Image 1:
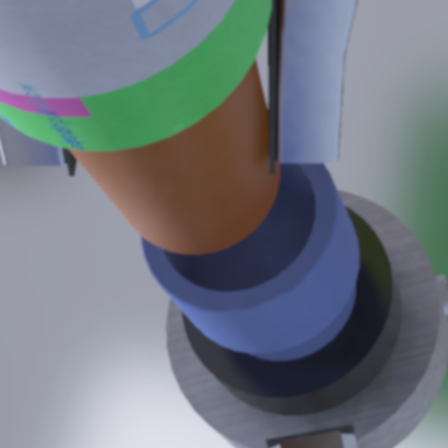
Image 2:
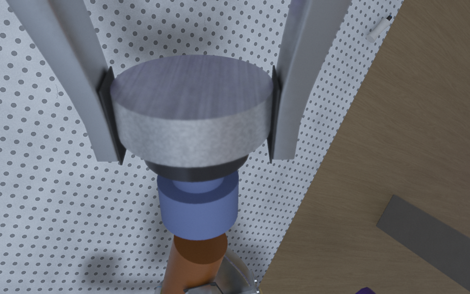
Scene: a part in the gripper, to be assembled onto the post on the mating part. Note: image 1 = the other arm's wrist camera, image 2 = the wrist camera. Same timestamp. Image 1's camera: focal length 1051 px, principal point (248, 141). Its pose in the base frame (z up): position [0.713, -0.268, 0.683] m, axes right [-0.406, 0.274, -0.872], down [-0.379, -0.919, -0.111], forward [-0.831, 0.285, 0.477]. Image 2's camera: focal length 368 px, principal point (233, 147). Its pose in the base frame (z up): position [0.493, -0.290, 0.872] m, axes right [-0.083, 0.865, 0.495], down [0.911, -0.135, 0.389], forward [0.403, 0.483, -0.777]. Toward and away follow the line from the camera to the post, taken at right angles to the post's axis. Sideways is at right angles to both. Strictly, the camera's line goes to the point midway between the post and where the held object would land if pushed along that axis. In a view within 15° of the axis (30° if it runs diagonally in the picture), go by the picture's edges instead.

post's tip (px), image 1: (196, 172)
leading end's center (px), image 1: (236, 215)
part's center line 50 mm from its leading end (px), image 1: (309, 329)
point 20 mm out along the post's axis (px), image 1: (215, 210)
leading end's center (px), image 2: (199, 211)
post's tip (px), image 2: (201, 239)
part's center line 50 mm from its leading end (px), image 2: (194, 99)
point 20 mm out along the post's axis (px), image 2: (210, 210)
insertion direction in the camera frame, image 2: [-0.24, 0.73, 0.64]
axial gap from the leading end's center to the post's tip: 13.8 mm
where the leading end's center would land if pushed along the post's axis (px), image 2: (194, 231)
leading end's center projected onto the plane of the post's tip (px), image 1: (225, 189)

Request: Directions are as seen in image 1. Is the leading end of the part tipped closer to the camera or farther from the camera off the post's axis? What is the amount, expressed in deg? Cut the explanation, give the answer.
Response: farther, 15°

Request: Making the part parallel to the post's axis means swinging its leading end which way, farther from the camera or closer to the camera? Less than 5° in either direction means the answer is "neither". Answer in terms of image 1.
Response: closer

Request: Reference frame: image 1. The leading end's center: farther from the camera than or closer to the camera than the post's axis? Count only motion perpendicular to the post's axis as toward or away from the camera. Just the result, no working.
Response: closer

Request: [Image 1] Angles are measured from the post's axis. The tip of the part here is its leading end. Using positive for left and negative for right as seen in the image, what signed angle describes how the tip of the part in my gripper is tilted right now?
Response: 4°

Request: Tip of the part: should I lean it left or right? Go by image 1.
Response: Right.

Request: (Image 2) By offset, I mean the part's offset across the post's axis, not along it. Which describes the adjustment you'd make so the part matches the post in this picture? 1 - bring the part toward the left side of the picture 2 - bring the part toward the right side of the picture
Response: 2

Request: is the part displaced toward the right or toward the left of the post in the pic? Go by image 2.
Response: toward the left
